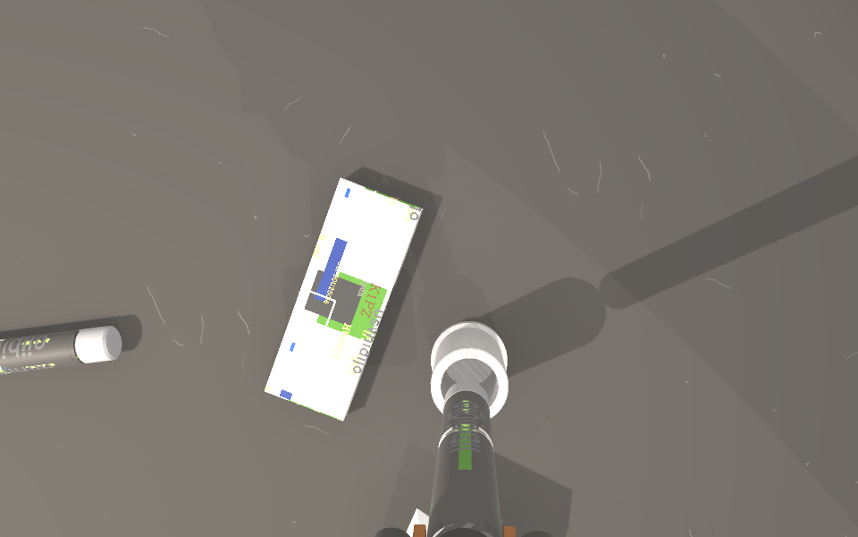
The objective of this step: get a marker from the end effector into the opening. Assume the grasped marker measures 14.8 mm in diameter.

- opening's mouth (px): [469, 386]
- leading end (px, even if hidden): [466, 401]
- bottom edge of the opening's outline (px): [469, 414]
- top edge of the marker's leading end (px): [466, 382]
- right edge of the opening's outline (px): [498, 387]
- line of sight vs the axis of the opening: 15 degrees
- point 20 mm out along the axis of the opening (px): [469, 402]
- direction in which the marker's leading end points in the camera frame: [0.05, -0.09, 0.99]
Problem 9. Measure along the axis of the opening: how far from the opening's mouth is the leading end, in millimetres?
Can't tell exactly when looking along the axis: probably 6 to 33 mm. A side view would help.
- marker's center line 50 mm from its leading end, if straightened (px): [466, 455]
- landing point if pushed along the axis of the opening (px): [466, 386]
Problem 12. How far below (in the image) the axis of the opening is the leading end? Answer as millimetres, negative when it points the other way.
0
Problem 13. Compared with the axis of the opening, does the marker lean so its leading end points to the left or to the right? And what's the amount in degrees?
0 degrees
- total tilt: 0 degrees
